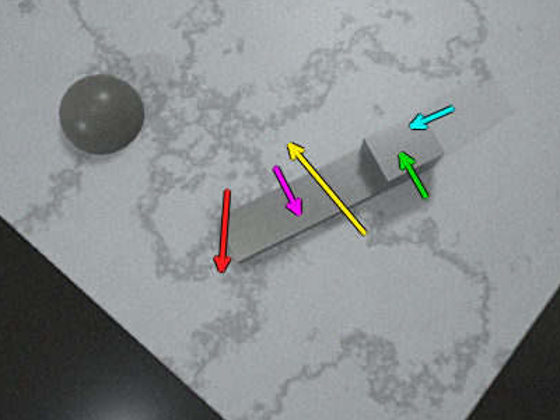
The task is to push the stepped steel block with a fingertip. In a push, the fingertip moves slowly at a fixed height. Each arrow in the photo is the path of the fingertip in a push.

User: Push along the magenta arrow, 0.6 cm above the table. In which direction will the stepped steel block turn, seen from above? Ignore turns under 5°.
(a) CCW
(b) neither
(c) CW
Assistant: a
